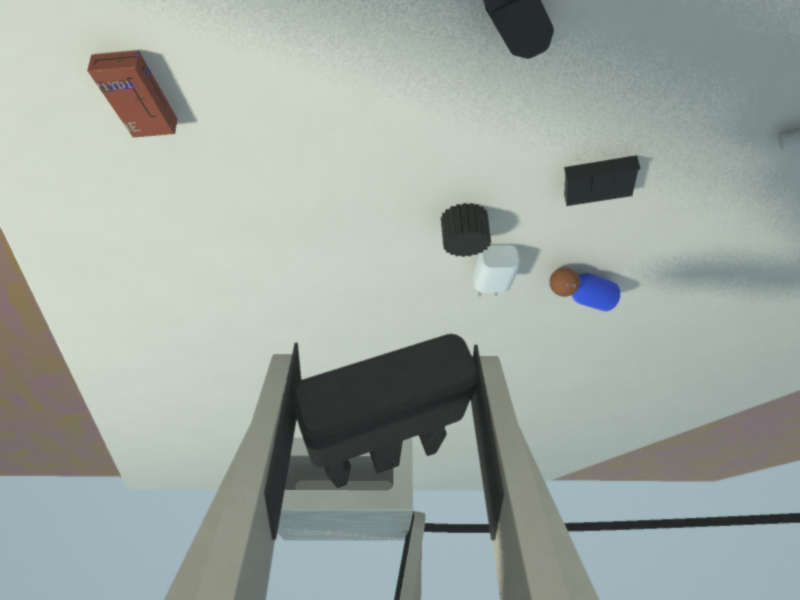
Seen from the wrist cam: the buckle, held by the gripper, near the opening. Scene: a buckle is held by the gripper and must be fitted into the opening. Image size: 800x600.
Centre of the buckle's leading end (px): (382, 455)
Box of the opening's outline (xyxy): [280, 455, 393, 490]
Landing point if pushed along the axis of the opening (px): (382, 475)
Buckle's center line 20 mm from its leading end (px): (383, 428)
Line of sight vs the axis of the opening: 15°
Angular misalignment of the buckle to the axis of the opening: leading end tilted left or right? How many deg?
1° left
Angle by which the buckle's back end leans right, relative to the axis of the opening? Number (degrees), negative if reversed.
1
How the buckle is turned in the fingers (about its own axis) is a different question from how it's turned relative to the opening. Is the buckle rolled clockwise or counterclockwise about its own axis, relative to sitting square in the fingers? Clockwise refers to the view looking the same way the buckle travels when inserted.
Counterclockwise
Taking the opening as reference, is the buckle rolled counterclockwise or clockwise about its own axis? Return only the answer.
Counterclockwise
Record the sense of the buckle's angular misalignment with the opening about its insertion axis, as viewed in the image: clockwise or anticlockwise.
anticlockwise
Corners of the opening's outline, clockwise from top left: (284, 455), (393, 456), (393, 490), (280, 489)
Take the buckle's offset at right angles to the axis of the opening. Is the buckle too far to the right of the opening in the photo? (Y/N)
Y
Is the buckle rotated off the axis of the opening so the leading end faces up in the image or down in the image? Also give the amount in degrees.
1° up
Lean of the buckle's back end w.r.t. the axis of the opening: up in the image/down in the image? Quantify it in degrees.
1° down
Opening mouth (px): (338, 472)
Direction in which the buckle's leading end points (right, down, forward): [-0.04, 0.49, 0.87]
